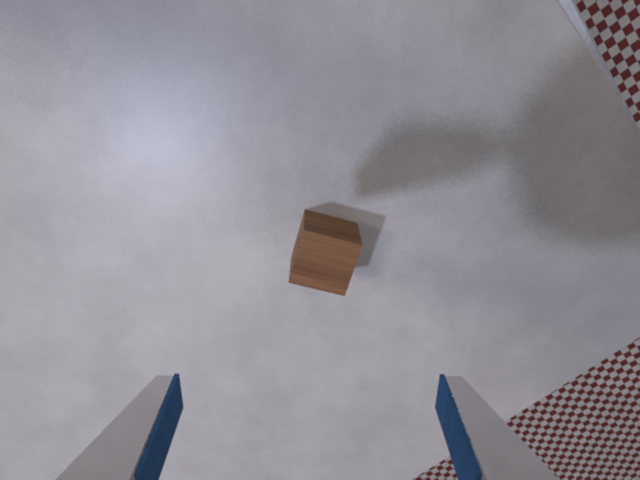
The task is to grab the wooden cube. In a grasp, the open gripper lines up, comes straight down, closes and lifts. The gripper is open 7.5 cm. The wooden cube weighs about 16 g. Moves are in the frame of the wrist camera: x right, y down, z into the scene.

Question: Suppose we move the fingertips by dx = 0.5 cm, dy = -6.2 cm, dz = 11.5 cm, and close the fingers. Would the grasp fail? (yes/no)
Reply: yes

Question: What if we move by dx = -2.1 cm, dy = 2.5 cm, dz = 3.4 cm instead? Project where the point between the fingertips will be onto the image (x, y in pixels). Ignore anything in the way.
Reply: (253, 430)
